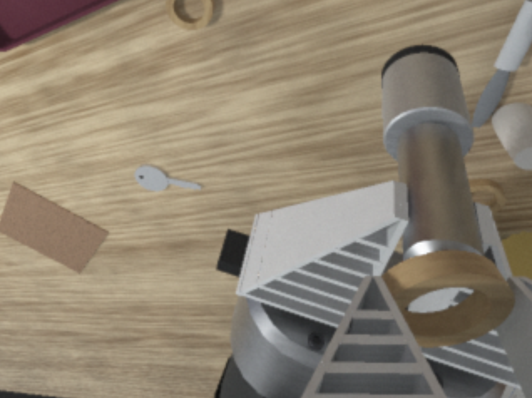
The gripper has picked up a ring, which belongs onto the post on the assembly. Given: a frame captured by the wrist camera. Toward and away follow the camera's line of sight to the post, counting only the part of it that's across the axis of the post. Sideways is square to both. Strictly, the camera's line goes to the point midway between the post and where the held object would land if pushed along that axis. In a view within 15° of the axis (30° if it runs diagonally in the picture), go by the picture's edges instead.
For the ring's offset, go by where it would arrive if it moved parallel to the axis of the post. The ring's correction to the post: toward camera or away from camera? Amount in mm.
Away from camera, 2.2 mm.

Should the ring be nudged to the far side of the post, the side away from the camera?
Yes

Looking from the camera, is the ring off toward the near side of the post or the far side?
Near side

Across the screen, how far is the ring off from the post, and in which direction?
2.6 mm to the left

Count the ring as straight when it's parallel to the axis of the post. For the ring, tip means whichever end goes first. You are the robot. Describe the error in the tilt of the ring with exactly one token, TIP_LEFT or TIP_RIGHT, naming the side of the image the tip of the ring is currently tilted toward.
TIP_LEFT
